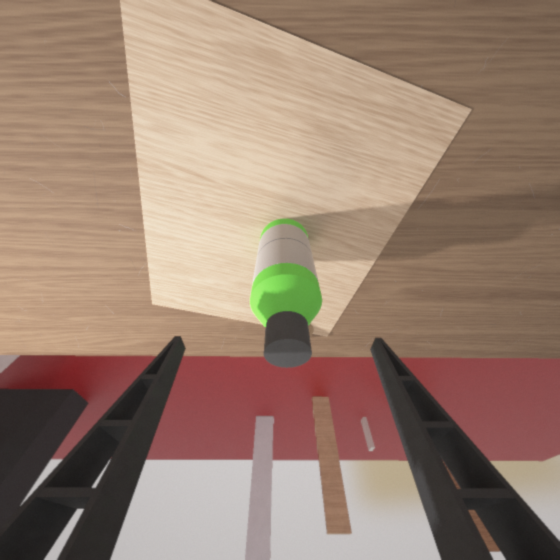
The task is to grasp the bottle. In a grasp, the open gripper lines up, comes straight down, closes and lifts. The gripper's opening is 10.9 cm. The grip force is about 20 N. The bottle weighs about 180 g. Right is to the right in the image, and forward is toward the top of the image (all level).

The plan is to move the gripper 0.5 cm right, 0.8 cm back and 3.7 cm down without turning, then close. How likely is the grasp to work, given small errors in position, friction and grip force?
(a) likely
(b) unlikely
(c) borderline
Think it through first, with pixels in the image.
Open fingertips: (211, 306) and (359, 307)
Their height above the table: 10.1 cm
Way in: clear.
The fingers overlap it by 4.1 cm from their tips.
Width at the pads: 5.0 cm
Once gripped, the pads press on it about 35° from head-on.
Weight: about 180 g
Center of mass: (285, 272), 0.2 cm horizontally from the middle of where it's gripped
The pads can hold that.
Answer: a

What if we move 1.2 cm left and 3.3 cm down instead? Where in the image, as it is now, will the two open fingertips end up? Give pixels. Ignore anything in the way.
(183, 302) and (339, 304)

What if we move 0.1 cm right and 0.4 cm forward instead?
(182, 337) and (375, 339)

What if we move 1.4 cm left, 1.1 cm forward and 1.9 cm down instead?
(167, 304) and (344, 306)

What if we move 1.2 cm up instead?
(175, 360) and (379, 362)
